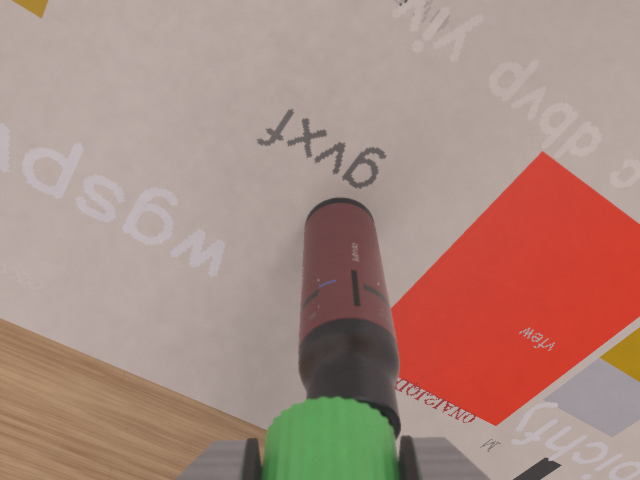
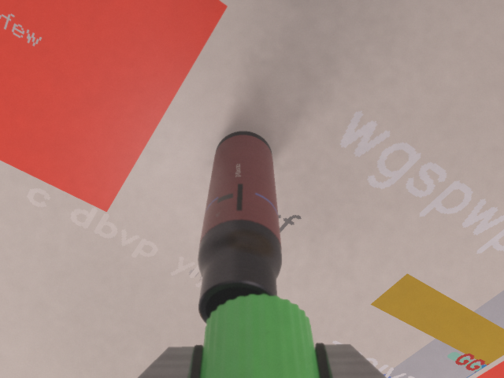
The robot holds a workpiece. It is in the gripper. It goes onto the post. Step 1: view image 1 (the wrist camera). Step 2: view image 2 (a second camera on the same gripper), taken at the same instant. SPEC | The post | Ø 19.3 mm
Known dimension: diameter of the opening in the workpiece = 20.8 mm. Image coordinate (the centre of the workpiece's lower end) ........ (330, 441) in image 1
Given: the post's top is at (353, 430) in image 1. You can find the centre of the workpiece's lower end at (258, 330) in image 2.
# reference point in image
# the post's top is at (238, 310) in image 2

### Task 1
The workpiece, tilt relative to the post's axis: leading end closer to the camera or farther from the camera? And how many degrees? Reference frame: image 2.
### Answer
1° closer
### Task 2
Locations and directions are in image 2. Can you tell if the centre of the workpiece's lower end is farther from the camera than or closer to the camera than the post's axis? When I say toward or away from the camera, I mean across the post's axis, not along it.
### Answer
farther
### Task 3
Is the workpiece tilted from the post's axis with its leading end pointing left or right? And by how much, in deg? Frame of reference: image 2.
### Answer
1° left
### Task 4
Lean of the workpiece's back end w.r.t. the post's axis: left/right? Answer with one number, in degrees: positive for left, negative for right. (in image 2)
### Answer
-1
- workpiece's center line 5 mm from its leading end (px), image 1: (330, 465)
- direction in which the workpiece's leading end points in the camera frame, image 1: [0.01, -0.51, 0.86]
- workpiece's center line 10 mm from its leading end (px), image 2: (259, 370)
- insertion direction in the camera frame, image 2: [0.00, -0.53, 0.85]
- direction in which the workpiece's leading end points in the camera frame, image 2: [-0.01, -0.55, 0.84]
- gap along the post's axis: 4.1 mm
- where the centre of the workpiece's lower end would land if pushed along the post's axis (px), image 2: (257, 316)
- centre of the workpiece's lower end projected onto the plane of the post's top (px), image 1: (329, 423)
